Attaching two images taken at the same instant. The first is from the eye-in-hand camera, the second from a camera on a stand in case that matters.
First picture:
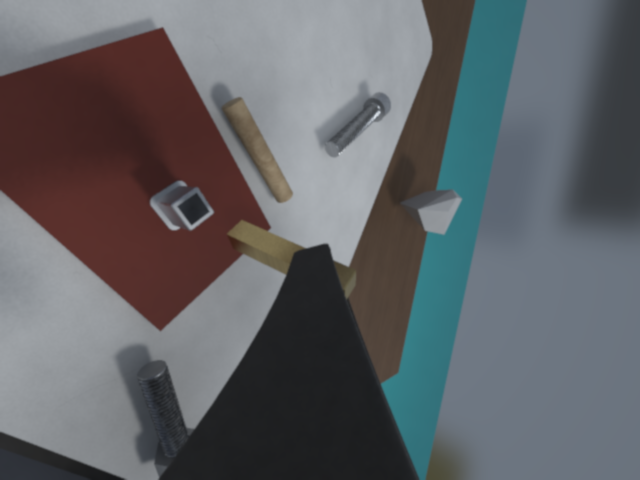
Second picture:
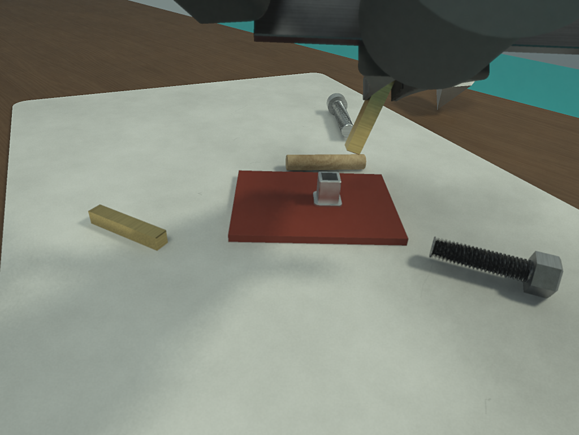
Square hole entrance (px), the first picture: (194, 209)
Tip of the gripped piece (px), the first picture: (236, 234)
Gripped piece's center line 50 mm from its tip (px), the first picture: (349, 286)
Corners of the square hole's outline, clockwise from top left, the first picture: (176, 206), (196, 192), (209, 211), (191, 225)
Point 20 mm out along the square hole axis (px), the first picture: (220, 214)
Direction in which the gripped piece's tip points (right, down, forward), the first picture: [-0.85, -0.35, 0.39]
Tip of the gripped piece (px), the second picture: (351, 150)
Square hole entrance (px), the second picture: (329, 176)
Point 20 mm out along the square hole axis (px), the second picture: (332, 146)
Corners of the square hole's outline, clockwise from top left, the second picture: (321, 172), (336, 173), (338, 180), (322, 180)
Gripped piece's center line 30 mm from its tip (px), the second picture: (373, 102)
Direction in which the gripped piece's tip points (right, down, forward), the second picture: [-0.35, 0.81, 0.46]
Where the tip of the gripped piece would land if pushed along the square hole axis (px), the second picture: (348, 175)
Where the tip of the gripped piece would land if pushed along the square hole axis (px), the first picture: (214, 228)

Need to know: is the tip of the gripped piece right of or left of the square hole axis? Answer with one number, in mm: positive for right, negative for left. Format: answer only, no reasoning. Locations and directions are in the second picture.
11

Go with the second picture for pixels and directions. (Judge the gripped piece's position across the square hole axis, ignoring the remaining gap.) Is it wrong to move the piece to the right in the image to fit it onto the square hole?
Yes

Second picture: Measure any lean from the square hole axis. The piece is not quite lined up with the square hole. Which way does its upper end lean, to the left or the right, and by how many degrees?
To the right, 17°

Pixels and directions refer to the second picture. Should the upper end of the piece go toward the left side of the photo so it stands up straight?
Yes

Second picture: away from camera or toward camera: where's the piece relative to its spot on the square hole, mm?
away from camera, 5 mm

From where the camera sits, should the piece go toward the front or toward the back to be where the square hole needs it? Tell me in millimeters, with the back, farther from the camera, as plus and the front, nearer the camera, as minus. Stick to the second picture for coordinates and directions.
-5 mm

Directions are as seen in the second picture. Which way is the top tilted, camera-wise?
Away from the camera.

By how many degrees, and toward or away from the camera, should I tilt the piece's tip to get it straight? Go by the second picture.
7 degrees, away from the camera.

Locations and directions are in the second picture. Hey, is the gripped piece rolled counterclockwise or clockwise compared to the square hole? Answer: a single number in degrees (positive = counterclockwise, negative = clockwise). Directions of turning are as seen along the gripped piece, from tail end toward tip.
0

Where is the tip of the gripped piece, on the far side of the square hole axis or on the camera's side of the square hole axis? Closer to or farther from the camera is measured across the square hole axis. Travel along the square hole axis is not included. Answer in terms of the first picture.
Far side
